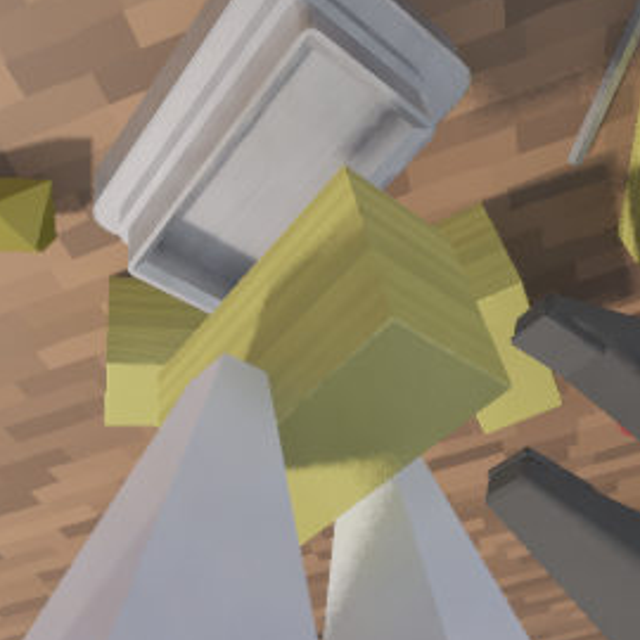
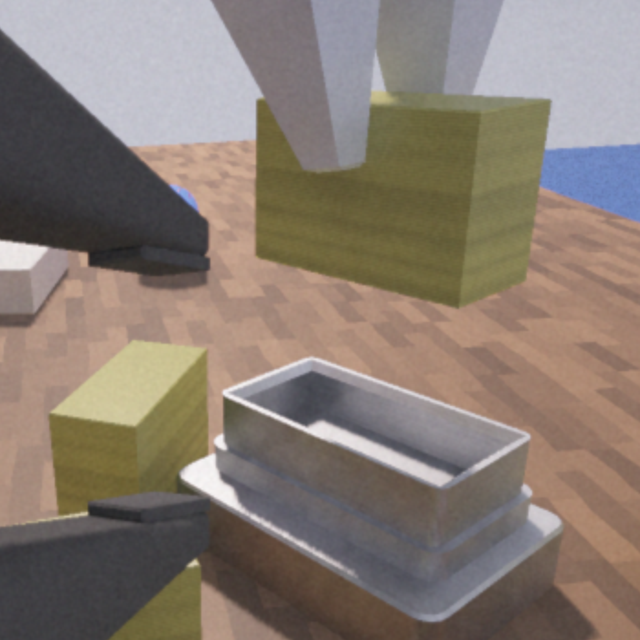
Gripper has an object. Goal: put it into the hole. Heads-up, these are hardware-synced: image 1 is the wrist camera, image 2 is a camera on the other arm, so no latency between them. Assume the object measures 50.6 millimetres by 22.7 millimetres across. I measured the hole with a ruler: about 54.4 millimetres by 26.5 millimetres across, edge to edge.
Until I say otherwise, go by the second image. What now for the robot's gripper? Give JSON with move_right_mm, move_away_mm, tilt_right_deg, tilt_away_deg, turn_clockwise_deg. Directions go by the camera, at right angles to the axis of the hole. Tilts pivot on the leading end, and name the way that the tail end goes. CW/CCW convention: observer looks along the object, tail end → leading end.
{"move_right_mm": -0.8, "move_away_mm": -0.4, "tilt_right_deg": 0, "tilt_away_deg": 0, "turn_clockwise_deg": 0}
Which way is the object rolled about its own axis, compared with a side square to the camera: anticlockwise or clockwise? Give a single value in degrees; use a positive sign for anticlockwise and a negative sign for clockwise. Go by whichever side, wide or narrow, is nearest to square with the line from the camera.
-36
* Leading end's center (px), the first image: x=293, y=308
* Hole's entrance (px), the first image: x=273, y=203
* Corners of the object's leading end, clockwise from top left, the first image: x=343, y=162, x=447, y=235, x=256, y=415, x=157, y=372
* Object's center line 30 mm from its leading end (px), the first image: x=319, y=443
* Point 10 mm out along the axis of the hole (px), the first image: x=279, y=233
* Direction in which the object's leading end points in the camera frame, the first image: [-0.10, -0.75, 0.65]
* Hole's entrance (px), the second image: x=366, y=412
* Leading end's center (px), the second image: x=380, y=269
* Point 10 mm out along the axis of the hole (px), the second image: x=369, y=371
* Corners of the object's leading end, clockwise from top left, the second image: x=254, y=258, x=322, y=239, x=525, y=282, x=458, y=310
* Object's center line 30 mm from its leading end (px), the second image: x=391, y=119
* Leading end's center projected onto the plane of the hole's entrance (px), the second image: x=369, y=412
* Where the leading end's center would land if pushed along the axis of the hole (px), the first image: x=271, y=200
